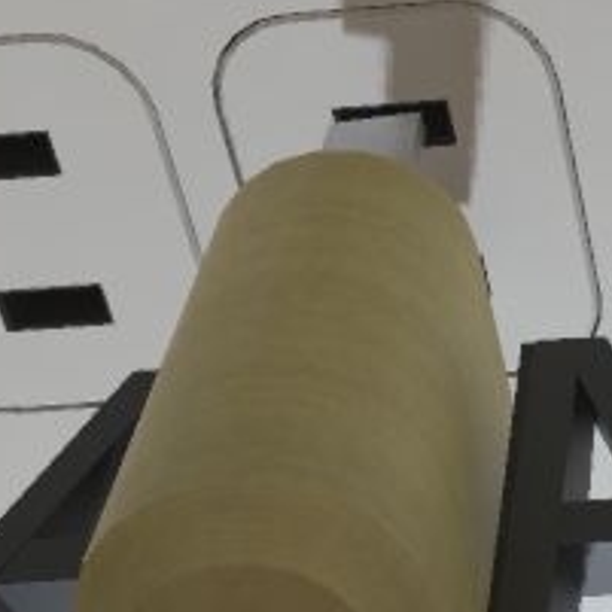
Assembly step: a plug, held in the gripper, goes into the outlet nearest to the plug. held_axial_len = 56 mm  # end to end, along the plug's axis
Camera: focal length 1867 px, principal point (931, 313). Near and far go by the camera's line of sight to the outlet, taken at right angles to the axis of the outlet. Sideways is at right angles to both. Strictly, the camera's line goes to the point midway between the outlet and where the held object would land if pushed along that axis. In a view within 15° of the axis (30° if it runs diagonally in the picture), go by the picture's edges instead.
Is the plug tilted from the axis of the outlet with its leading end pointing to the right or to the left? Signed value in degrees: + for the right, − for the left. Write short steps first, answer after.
Leading end at (398, 205)
30 mm back along its center line: (348, 436)
If it were straight, that would be at (277, 442)
The difference has a component of 60.2 px to the right
At about 17.88 px/mm, that's 60.2 / 17.88 = 3.4 mm
Its rear end leans asin(3.4 / 30) = 7° that way, so its leading end points to the left
Answer: -7
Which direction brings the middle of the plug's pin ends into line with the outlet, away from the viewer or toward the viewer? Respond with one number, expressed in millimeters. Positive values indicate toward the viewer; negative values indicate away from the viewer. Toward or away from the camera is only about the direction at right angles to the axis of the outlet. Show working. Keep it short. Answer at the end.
Leading end at (398, 205), outlet at (413, 204)
Gap along the axis ≈ 3.5 mm
Pushed straight in, it lands at (409, 183)
Its miss has a component of 17.0 px toward the viewer
Scale that way ≈ 11.76 px/mm
Offset = 17.0 / 11.76 = 1.4 mm
Answer: -1.4
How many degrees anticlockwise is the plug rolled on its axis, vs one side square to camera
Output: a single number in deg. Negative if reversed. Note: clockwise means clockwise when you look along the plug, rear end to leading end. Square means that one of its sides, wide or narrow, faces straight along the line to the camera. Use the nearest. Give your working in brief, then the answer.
Across its leading end, its midline runs from (353, 211) to (442, 199)
Square to the camera, that would run from (353, 196) to (442, 215)
So it's rolled about 23° anticlockwise
Answer: 23
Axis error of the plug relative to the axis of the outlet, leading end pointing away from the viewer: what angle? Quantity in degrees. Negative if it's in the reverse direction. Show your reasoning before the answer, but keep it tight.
If it were straight, the plug would be seen about 31° from end-on
It's seen about 27° from end-on
Its rear end leans 31 - 27 = 4° toward the viewer, so its leading end points away from the viewer
Answer: 4
